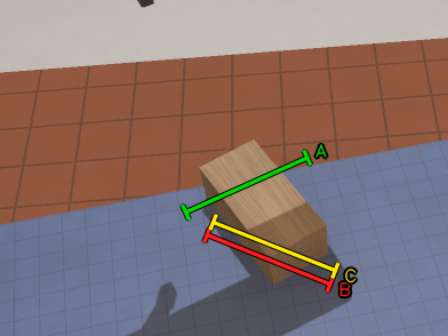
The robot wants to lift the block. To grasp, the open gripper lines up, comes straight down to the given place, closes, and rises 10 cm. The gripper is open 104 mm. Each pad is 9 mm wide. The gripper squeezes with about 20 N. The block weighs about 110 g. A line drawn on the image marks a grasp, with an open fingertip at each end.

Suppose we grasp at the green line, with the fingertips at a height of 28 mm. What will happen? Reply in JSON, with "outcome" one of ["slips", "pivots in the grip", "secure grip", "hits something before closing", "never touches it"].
{"outcome": "secure grip"}
